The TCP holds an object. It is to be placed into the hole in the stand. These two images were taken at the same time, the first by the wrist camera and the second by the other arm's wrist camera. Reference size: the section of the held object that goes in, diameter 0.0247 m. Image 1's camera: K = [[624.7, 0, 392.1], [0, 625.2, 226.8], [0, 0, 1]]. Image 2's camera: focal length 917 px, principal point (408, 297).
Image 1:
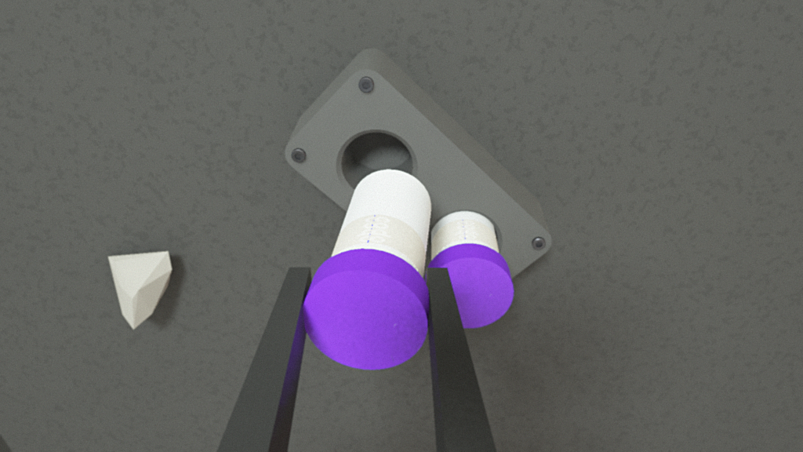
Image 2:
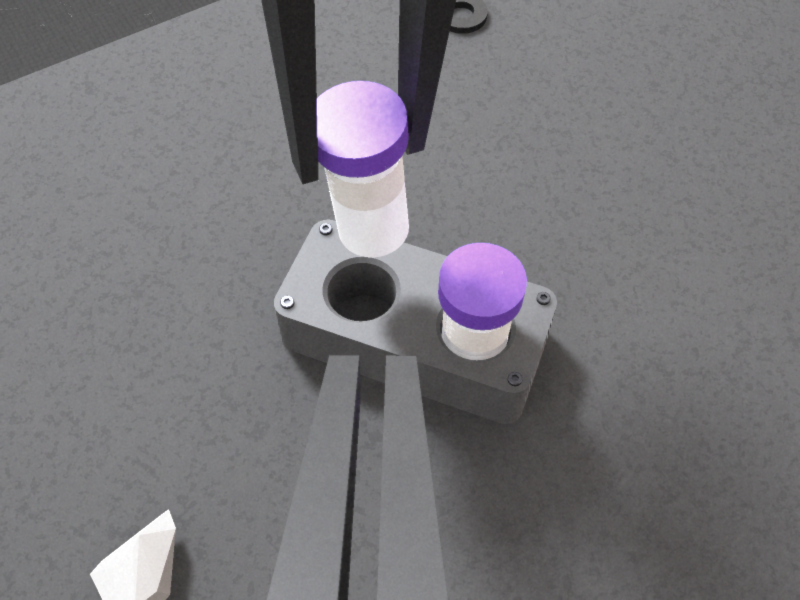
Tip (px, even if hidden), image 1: (391, 204)
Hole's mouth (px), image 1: (376, 167)
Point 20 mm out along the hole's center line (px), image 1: (373, 193)
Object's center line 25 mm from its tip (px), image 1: (381, 247)
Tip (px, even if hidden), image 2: (373, 229)
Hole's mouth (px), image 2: (361, 289)
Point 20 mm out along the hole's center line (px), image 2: (359, 259)
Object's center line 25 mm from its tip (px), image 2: (367, 186)
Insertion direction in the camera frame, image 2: [-0.01, 0.53, 0.85]
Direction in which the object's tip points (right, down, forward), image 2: [0.05, 0.50, 0.86]
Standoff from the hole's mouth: 31.6 mm
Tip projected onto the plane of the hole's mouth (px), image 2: (375, 278)
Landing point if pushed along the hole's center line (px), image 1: (395, 161)
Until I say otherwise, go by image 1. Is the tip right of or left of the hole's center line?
Right
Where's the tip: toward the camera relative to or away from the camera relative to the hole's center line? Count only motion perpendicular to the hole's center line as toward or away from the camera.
Toward
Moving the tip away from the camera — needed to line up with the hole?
Yes
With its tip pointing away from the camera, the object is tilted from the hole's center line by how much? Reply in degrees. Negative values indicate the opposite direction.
-1
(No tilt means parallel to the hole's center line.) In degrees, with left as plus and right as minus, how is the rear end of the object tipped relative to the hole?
+4°
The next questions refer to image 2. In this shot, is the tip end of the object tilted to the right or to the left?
It's tilted to the right.
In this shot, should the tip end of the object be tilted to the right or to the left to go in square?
It should be tilted to the left.
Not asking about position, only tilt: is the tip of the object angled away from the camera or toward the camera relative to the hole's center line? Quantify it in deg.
1 degree away
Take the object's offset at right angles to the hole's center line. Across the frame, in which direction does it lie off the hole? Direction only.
right
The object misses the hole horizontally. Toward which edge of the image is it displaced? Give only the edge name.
right
